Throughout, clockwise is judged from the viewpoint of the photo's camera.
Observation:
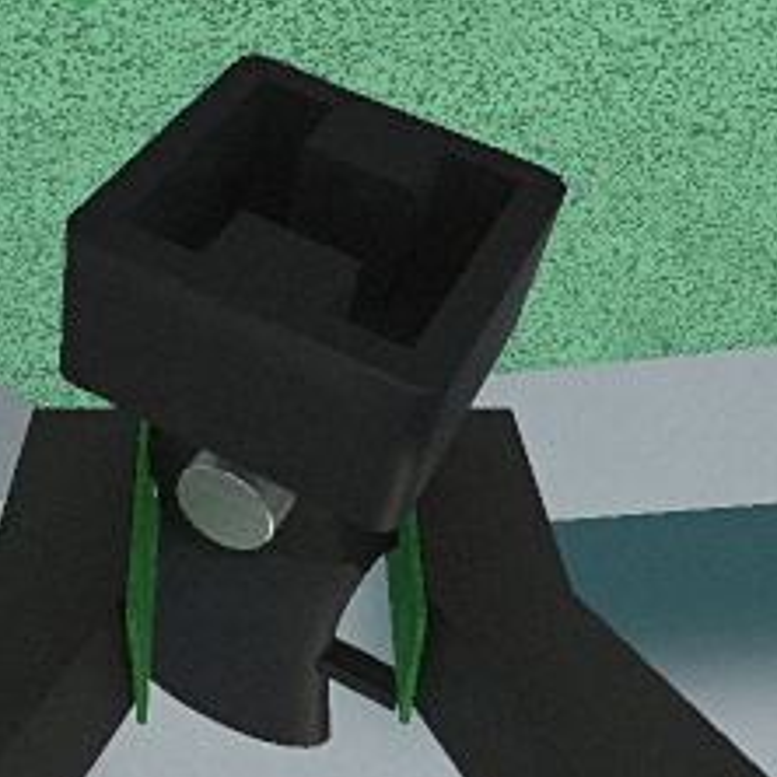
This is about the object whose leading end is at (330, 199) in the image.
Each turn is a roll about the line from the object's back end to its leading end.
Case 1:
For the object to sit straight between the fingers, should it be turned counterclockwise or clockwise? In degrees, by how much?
counterclockwise, 27.5°
